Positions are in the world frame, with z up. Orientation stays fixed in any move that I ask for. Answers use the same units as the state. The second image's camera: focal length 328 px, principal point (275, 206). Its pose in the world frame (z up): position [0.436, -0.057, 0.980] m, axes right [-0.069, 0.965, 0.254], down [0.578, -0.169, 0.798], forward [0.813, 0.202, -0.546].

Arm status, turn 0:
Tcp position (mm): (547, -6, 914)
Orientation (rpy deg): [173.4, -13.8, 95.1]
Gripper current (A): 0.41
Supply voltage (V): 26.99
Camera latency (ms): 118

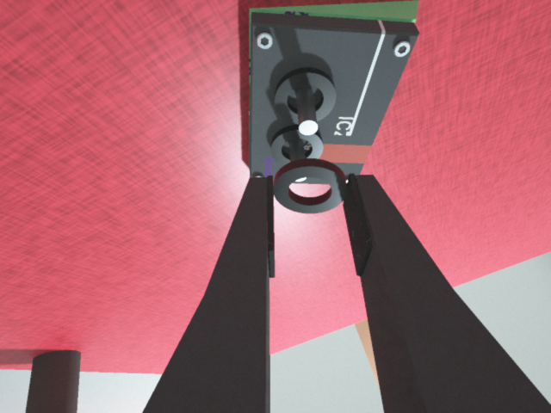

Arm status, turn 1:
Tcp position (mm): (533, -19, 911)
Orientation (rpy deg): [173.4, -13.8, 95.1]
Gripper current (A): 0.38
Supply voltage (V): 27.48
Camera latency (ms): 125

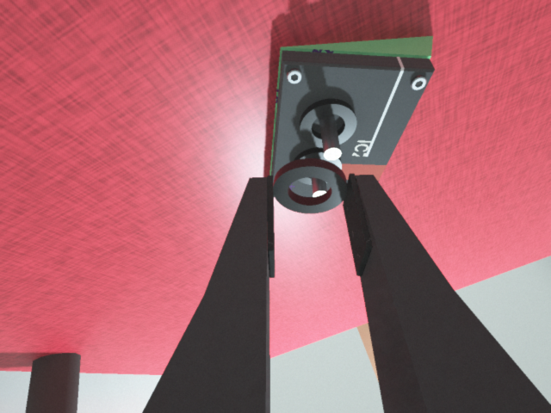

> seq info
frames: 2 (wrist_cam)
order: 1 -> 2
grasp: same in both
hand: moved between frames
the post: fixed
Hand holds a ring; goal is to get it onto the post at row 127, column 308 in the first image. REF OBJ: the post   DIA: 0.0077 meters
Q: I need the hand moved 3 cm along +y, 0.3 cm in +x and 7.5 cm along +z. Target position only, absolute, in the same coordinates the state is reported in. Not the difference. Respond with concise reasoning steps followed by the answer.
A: Now at (533, -19, 911)
Move by (3, 30, 75)
x: 533 + 3 = 536
y: -19 + 30 = 11
z: 911 + 75 = 986
Answer: (536, 11, 986)
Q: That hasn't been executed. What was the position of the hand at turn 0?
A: (547, -6, 914)
